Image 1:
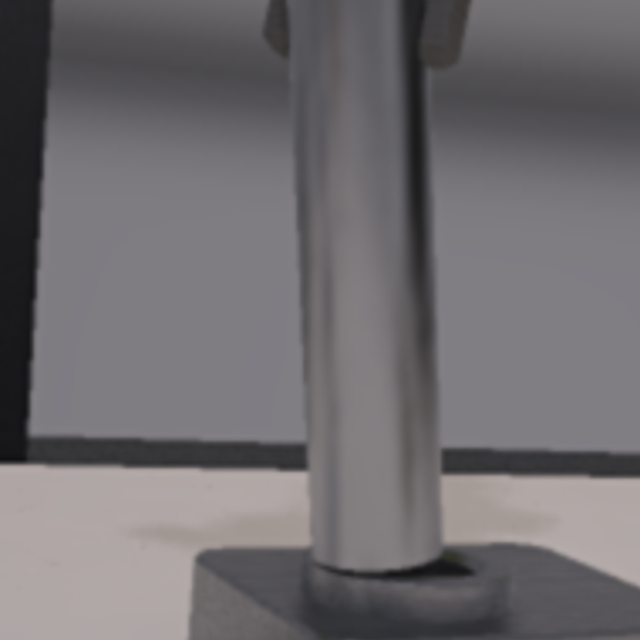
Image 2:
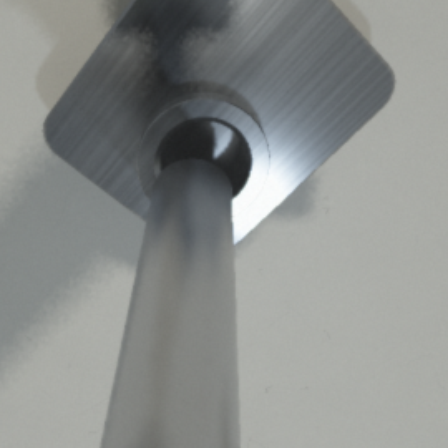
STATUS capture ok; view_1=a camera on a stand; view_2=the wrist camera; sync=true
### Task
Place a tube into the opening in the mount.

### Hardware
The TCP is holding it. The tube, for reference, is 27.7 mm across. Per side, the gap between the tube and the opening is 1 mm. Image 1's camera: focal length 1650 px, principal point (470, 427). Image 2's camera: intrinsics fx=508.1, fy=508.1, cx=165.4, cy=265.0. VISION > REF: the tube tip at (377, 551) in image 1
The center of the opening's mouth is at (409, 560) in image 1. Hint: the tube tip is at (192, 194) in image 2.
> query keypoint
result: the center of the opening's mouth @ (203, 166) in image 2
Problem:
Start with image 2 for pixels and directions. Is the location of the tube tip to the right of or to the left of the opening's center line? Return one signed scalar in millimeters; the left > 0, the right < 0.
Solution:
+4.7

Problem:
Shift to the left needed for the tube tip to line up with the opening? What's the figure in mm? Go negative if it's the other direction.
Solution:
-4.7

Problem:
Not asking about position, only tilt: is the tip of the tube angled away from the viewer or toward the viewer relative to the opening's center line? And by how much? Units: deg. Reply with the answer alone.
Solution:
6.3° toward

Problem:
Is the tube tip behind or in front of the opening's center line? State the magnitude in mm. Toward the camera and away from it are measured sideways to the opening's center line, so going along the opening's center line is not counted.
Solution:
8.9 mm behind

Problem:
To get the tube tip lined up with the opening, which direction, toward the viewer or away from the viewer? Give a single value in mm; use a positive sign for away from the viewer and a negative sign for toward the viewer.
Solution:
-8.9

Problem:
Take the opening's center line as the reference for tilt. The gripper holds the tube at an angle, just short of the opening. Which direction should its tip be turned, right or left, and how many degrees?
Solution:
Left, 5.0 degrees

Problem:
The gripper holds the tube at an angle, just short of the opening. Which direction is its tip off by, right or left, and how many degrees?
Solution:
Right, 5.0 degrees

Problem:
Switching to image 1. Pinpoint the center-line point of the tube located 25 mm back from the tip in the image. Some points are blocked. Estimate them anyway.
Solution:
(373, 435)

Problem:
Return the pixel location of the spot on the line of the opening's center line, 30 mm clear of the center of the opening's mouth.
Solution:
(421, 422)

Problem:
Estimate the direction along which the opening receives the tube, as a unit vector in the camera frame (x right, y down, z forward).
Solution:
[-0.09, 0.99, 0.13]

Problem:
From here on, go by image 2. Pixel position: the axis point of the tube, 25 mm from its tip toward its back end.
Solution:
(188, 236)

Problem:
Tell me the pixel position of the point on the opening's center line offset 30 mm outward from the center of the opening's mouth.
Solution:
(208, 203)

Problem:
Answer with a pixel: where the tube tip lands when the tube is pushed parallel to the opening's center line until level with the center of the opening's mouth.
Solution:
(192, 191)

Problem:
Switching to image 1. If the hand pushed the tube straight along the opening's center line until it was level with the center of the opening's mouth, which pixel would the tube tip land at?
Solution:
(376, 564)

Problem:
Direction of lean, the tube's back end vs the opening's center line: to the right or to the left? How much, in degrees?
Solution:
6.5° left

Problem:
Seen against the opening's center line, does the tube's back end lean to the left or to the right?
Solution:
left

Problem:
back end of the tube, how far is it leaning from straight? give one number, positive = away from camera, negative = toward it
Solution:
-4.8°

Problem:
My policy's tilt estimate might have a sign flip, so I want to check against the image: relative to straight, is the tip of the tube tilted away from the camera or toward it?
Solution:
The tip is tilted away from the camera.
